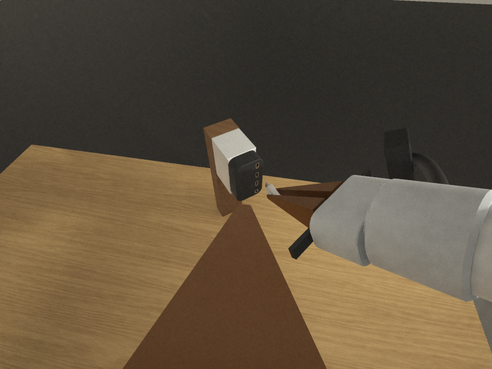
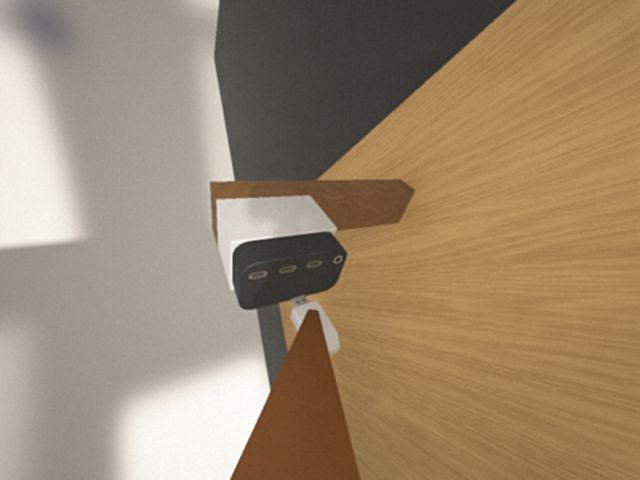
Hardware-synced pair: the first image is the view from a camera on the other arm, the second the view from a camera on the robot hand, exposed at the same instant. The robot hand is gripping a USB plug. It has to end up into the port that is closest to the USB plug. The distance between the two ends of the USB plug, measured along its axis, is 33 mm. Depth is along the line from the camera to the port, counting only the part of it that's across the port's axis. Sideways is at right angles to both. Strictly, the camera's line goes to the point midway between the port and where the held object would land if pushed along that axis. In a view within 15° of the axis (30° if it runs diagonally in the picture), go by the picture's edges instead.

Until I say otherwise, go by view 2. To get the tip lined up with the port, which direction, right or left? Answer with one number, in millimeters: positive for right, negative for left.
2
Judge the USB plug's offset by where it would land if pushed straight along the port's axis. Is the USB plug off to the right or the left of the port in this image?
The left
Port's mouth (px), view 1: (257, 174)
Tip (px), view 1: (266, 184)
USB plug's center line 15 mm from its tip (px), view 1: (272, 192)
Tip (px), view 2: (297, 297)
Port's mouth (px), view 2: (287, 269)
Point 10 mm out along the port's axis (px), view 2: (294, 281)
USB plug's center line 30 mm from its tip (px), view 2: (326, 347)
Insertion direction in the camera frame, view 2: [-0.44, -0.62, 0.65]
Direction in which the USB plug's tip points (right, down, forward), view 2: [-0.50, -0.63, 0.60]
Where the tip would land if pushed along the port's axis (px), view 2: (283, 269)
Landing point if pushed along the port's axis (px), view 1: (257, 173)
